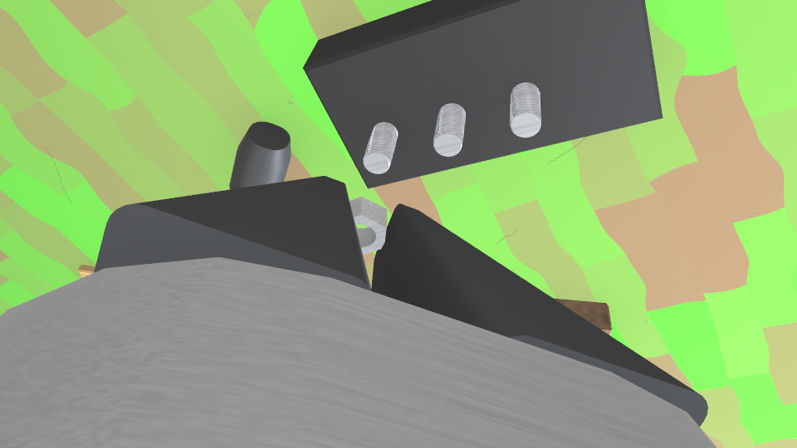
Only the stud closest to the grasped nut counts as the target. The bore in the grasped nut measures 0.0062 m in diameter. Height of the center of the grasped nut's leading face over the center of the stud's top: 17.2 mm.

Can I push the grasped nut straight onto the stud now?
No. Tilt the grasped nut's rear end 9° to the left, pivoting on its leading end. Then push it straight on.
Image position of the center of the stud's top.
[376, 163]
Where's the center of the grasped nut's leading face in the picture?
[360, 216]
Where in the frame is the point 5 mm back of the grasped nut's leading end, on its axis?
[359, 235]
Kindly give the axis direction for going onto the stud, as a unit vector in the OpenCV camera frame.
[0.15, -0.66, 0.74]
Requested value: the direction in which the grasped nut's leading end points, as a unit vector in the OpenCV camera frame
[0.00, -0.71, 0.70]
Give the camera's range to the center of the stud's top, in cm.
12.8 cm
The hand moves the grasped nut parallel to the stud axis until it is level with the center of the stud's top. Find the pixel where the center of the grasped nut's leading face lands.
[376, 163]
